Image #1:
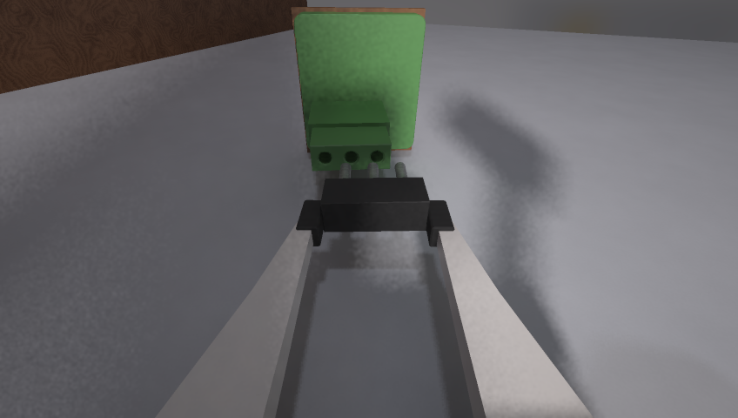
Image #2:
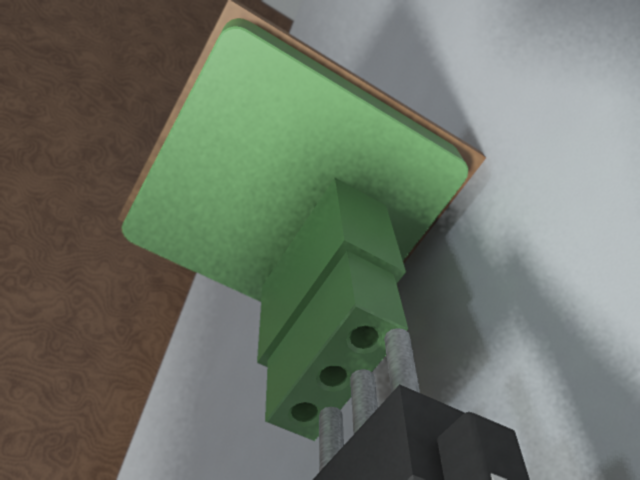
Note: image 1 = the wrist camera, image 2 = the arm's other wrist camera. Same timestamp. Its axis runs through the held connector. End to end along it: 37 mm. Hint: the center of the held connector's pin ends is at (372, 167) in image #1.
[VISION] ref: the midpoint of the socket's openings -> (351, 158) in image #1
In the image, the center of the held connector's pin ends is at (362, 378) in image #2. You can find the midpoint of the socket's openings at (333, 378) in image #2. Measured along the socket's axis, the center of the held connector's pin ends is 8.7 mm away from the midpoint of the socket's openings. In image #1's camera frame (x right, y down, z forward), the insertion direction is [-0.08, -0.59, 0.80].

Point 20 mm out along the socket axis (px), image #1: (353, 180)
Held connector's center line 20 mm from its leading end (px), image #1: (374, 191)
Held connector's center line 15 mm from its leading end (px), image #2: (367, 440)
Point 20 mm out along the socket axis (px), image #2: (340, 452)
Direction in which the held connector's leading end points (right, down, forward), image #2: [0.00, -0.55, 0.83]
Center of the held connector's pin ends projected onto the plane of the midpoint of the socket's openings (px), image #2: (358, 349)
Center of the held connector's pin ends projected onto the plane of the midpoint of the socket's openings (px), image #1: (371, 158)
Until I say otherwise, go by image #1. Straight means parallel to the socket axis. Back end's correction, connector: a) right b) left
a
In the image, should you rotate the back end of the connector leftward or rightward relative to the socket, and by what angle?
Rightward, 4.0°
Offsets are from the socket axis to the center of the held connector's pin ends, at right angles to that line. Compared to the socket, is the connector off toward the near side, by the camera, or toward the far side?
Toward the far side, 1 mm.
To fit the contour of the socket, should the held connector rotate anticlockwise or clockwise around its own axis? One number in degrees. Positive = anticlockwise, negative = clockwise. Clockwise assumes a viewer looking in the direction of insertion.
-1.3
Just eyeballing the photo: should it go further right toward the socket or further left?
It should go further left.
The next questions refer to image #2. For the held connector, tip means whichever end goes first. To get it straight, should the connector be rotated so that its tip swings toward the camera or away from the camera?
Away from the camera
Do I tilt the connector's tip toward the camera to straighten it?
No.
